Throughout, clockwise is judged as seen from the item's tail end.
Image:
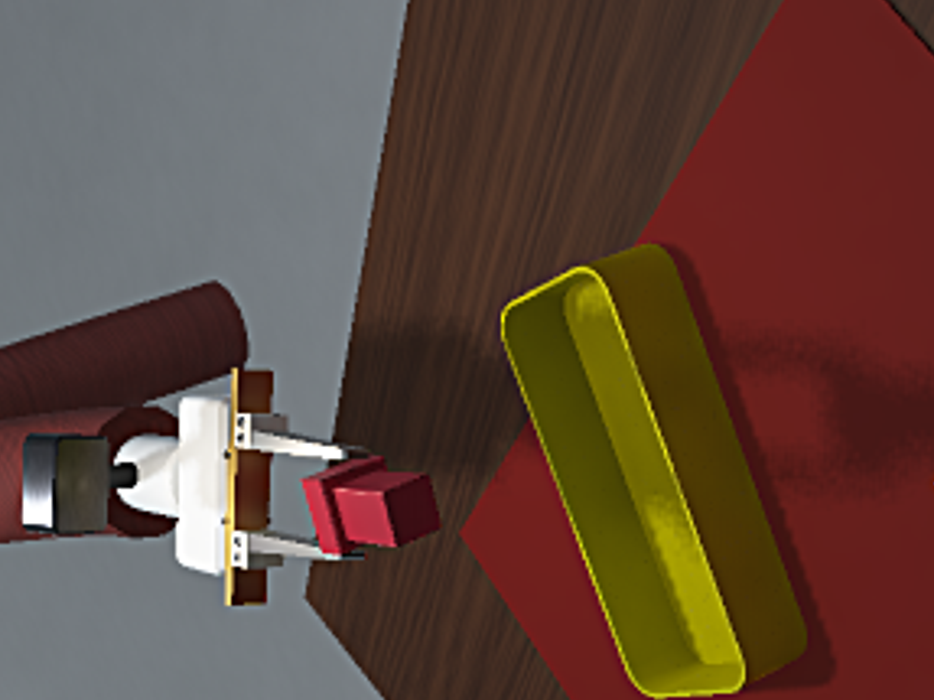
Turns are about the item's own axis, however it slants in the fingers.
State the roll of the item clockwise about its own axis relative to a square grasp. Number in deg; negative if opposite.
19

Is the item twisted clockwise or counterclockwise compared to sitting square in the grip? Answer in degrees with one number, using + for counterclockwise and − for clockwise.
-19
